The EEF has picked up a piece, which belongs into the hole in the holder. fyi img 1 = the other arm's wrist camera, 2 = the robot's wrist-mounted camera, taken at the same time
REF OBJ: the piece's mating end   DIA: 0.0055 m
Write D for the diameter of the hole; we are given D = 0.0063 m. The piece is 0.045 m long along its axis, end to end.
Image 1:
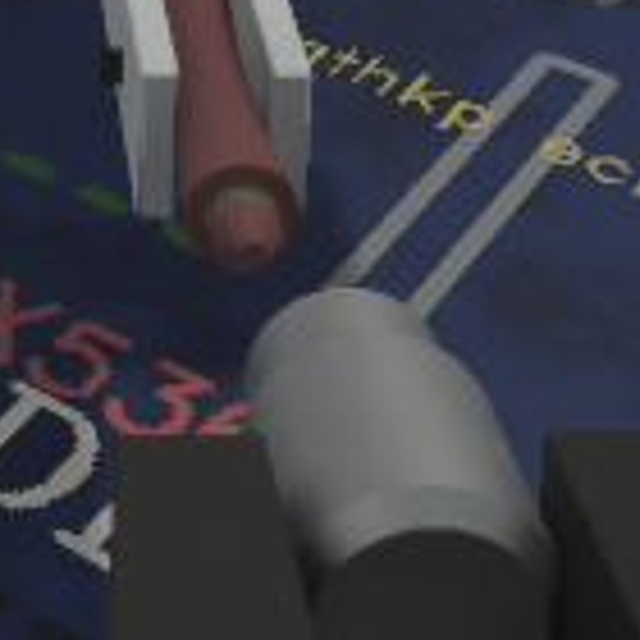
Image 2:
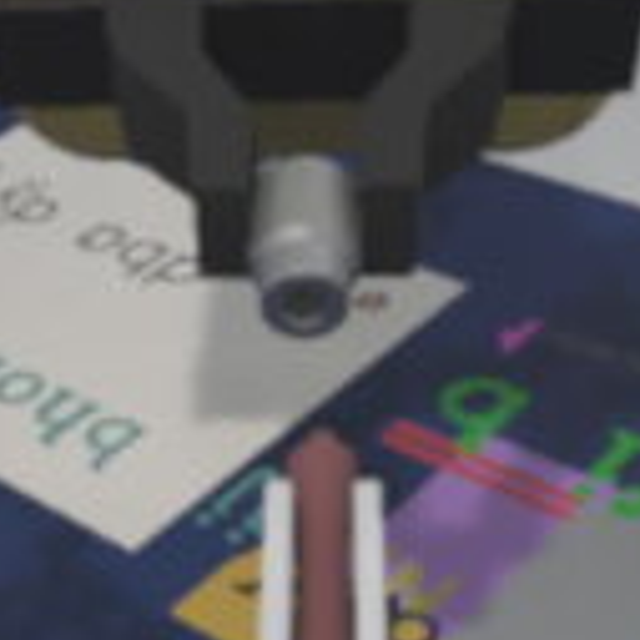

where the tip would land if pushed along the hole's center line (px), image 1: [301, 425]
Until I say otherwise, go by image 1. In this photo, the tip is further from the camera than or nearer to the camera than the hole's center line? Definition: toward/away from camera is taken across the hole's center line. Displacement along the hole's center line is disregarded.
further
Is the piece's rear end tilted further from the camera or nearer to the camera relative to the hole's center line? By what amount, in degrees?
4° nearer
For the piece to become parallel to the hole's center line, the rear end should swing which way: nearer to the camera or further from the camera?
further
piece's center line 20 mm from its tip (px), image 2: [322, 549]
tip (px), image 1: [252, 257]
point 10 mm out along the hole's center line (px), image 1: [314, 290]
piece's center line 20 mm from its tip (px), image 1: [216, 118]
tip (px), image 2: [322, 437]
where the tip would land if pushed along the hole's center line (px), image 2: [322, 327]
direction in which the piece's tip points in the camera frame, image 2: [0.04, -0.77, 0.64]
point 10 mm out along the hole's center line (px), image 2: [303, 358]
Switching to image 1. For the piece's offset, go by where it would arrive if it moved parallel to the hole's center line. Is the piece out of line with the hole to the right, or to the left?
left
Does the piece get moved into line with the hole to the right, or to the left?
right
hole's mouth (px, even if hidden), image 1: [342, 373]
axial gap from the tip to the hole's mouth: 21 mm
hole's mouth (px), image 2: [304, 307]
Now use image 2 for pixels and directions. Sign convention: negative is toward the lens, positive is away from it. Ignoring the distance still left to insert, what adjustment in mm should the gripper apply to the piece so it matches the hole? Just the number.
-4
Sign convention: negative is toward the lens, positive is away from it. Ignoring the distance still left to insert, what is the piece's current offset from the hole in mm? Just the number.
4
